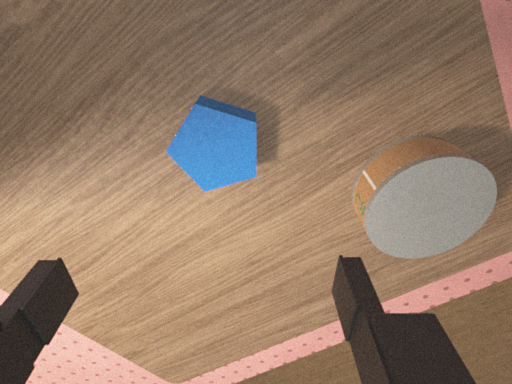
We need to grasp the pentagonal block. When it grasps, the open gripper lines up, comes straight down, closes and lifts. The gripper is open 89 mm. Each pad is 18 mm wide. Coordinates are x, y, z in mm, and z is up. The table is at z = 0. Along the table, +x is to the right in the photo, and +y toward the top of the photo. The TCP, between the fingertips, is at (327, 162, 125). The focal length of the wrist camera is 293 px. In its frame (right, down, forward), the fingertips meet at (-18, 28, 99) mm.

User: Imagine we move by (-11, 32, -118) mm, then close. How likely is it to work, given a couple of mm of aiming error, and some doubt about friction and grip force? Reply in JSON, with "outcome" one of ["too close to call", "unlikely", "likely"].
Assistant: {"outcome": "unlikely"}

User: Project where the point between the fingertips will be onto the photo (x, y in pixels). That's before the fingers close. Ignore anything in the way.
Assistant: (206, 90)

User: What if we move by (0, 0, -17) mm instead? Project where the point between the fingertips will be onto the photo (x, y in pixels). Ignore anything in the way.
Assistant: (209, 240)

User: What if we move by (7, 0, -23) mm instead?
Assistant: (229, 231)

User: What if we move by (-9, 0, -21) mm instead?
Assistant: (189, 233)

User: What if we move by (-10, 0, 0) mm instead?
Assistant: (174, 275)

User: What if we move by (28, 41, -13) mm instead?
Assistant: (290, 147)

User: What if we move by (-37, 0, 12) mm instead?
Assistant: (75, 306)

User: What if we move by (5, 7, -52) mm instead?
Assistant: (226, 178)

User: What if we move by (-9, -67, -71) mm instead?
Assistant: (215, 262)
